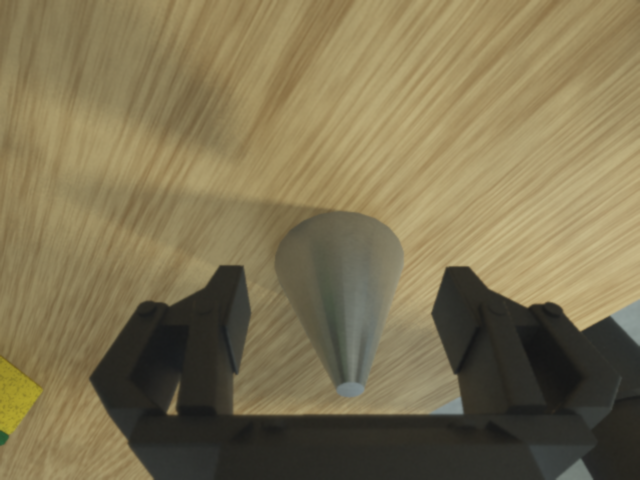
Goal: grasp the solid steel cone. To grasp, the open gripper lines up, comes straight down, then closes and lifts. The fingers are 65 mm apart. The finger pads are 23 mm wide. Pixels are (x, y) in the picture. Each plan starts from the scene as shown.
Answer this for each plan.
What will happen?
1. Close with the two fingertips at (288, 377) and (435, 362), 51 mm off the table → It slips out of the fingers as they lift.
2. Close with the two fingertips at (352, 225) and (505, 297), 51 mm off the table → The fingers miss it, and close on air.
